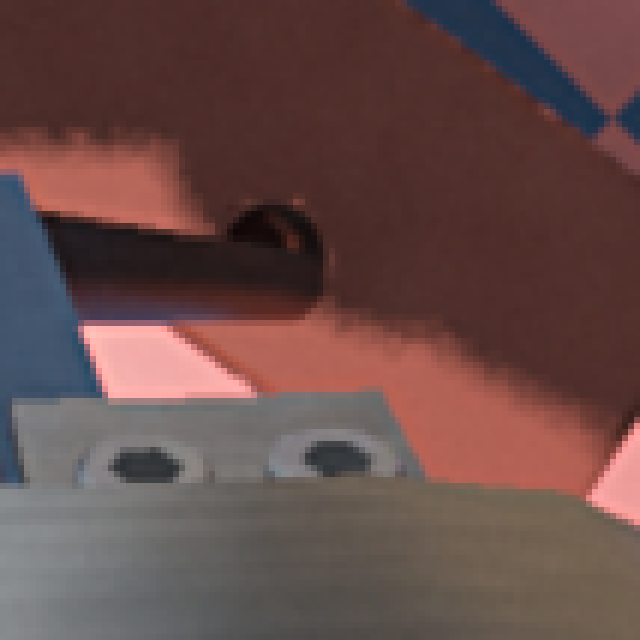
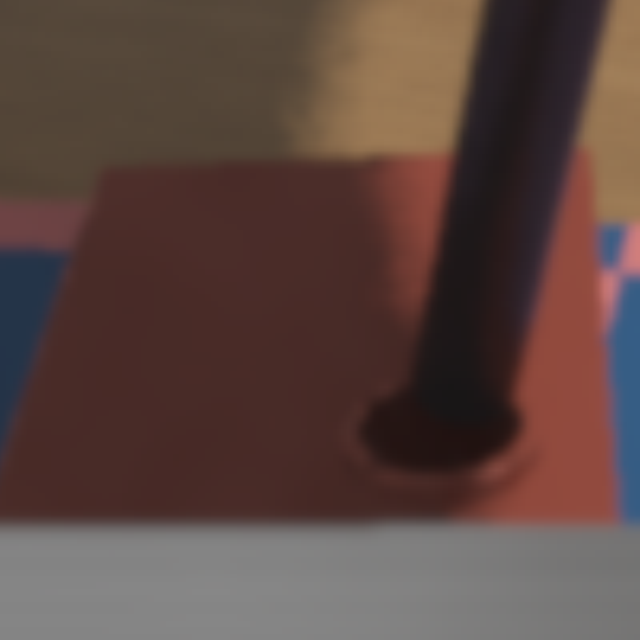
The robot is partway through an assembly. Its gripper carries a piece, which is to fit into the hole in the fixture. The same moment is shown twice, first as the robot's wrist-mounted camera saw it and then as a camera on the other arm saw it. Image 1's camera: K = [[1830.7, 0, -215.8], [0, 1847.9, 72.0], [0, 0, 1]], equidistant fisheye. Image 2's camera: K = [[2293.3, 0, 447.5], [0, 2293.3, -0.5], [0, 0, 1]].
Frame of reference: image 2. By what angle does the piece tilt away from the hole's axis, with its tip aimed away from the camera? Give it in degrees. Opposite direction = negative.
+19
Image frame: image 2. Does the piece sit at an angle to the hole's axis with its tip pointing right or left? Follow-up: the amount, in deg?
10° left
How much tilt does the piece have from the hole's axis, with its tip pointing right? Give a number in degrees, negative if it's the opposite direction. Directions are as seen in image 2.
-10
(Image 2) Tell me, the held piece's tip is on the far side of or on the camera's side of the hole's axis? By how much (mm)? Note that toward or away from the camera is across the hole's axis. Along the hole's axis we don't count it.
3 mm to the far side
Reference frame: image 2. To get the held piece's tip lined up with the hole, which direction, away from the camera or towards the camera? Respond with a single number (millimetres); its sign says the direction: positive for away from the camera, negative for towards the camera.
-3
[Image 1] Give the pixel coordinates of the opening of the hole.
[272, 257]
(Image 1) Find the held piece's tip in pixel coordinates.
[287, 285]
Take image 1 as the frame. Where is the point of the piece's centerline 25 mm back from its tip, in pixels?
[239, 282]
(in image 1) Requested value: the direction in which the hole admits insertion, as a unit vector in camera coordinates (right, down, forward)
[0.13, 0.11, 0.99]
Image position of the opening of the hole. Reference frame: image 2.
[441, 425]
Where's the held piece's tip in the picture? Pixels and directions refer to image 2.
[463, 381]
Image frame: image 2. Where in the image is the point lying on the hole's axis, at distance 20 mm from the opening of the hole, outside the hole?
[426, 211]
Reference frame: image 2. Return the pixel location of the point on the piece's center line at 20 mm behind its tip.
[498, 219]
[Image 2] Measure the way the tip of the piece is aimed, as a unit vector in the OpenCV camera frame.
[-0.13, 0.74, 0.66]
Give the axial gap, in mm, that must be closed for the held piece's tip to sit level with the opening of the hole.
2 mm
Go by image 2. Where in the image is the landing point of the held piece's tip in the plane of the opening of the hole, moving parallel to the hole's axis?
[464, 400]
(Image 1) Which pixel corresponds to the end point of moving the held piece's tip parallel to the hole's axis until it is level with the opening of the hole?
[285, 285]
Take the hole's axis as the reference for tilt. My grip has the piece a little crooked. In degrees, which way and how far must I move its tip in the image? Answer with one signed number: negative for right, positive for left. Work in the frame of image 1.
21°
